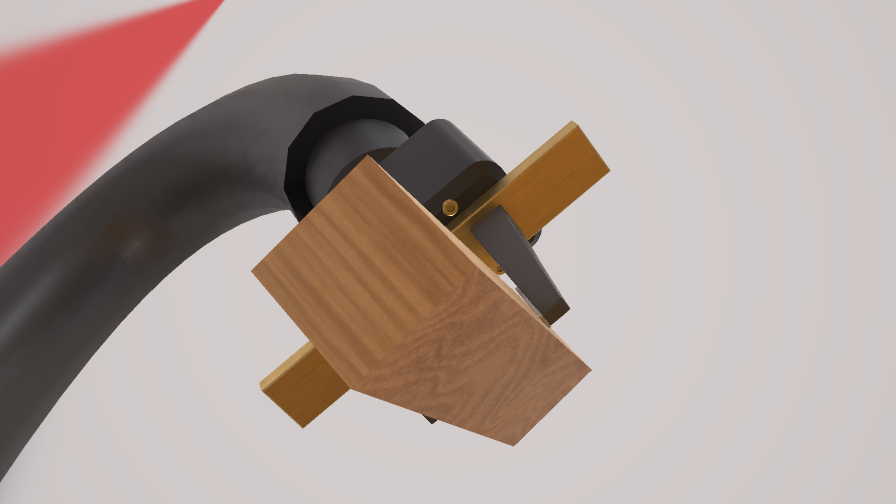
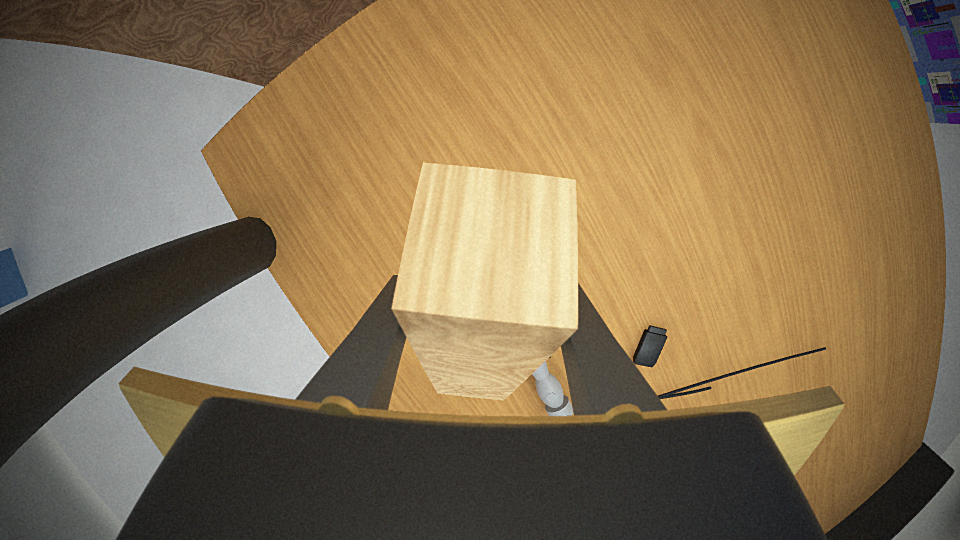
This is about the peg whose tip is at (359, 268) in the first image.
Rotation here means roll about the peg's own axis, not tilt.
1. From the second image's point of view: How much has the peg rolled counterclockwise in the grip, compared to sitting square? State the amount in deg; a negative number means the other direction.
-4
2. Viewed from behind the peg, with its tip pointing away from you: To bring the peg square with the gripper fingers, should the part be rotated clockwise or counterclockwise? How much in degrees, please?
counterclockwise, 4°
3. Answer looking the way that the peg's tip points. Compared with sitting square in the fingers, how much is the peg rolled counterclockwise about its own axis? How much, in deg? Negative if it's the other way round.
-4
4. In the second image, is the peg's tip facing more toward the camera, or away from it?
away
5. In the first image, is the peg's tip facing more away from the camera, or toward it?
toward
